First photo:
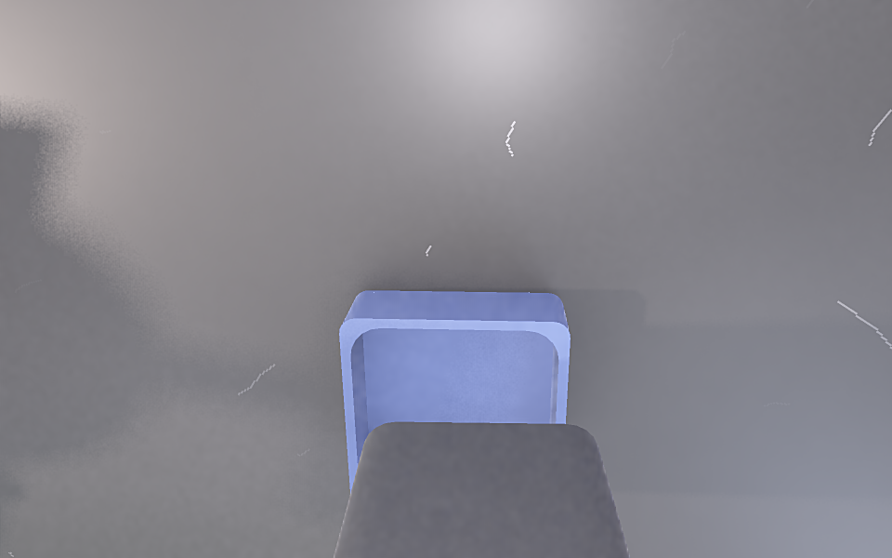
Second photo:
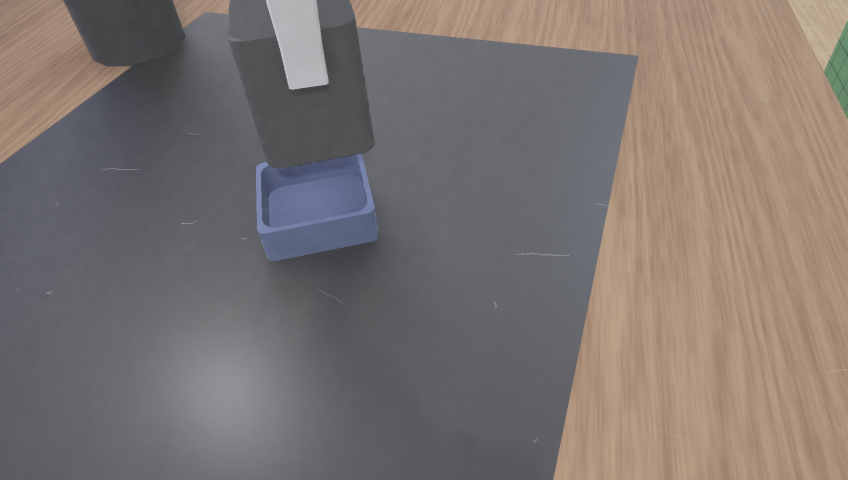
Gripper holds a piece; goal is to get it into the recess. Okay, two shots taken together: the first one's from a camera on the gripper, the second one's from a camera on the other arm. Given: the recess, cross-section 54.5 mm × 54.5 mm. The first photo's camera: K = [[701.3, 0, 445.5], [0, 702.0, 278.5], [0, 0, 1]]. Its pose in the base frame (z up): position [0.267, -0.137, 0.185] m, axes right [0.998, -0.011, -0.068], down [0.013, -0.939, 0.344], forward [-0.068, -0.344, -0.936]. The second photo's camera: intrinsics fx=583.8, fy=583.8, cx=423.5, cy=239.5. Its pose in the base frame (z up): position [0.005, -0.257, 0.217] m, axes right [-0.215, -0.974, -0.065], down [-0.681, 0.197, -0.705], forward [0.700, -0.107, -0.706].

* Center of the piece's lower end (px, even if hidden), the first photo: (479, 518)
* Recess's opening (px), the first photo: (454, 421)
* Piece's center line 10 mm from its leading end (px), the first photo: (479, 548)
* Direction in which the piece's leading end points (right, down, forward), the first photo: [0.04, -0.34, 0.94]
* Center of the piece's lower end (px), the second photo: (318, 132)
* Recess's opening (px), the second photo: (312, 186)
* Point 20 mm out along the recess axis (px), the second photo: (304, 156)
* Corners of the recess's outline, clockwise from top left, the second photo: (260, 165), (355, 148), (369, 209), (262, 230)
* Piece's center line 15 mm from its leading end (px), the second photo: (312, 107)
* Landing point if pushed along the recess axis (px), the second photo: (328, 174)
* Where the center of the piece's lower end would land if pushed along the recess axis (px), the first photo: (482, 451)
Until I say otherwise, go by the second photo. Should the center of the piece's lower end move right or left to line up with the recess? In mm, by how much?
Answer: 9.7 mm left
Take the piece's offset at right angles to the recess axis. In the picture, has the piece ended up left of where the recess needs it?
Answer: No
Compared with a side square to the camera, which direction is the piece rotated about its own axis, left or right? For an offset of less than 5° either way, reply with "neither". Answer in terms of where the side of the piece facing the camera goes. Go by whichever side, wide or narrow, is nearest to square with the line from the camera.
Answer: neither
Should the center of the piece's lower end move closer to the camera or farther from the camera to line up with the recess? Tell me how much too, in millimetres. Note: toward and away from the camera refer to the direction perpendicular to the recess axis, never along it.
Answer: 7.1 mm closer
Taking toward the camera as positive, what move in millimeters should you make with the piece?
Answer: 7.1 mm
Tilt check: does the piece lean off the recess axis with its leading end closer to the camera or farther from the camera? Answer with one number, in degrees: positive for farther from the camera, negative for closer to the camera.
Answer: -2
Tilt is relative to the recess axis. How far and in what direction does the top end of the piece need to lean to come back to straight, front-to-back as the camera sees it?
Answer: 2° toward the camera
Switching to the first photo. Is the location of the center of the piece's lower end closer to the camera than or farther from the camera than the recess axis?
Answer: Farther
